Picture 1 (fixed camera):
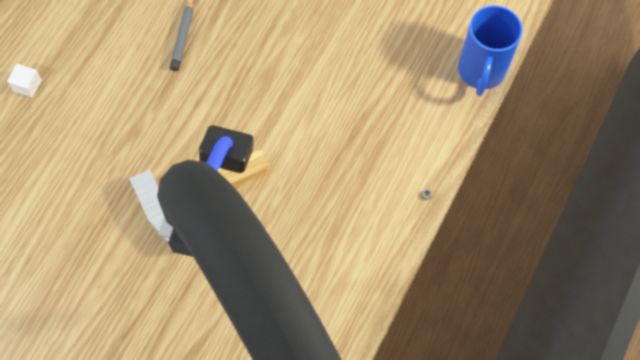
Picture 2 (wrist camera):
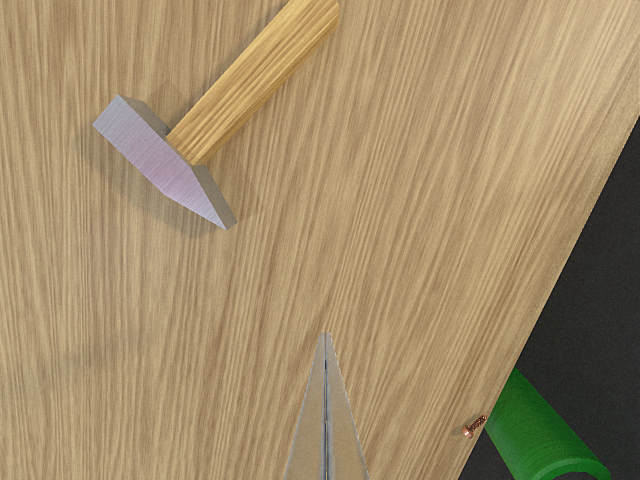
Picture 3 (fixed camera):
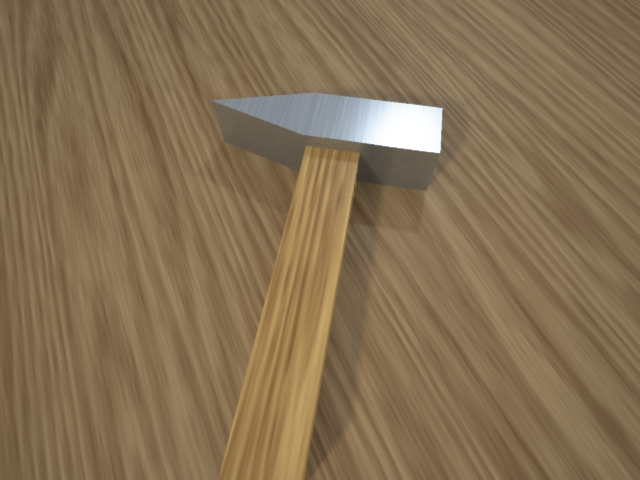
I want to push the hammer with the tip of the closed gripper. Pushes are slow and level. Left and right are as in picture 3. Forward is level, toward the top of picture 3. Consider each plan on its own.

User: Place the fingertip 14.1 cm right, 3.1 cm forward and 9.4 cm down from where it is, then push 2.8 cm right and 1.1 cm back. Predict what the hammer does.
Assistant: It slides along with almost no turn.

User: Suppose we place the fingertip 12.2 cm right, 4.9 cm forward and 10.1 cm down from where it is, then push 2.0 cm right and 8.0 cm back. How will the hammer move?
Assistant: It slides, and turns counterclockwise by about 55° (seen from above).

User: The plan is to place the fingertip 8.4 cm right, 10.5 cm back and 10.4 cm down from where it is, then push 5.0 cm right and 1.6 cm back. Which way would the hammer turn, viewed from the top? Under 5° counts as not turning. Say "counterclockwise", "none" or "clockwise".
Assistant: counterclockwise

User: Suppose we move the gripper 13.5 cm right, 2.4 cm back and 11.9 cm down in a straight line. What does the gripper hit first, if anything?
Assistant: The hammer

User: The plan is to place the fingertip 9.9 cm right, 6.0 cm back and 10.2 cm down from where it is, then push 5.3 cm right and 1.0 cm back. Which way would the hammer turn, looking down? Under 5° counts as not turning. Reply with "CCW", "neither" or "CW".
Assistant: CCW

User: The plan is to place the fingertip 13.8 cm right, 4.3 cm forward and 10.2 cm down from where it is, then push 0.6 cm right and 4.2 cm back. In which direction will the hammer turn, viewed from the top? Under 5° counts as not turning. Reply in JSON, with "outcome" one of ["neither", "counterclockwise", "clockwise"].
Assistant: {"outcome": "counterclockwise"}
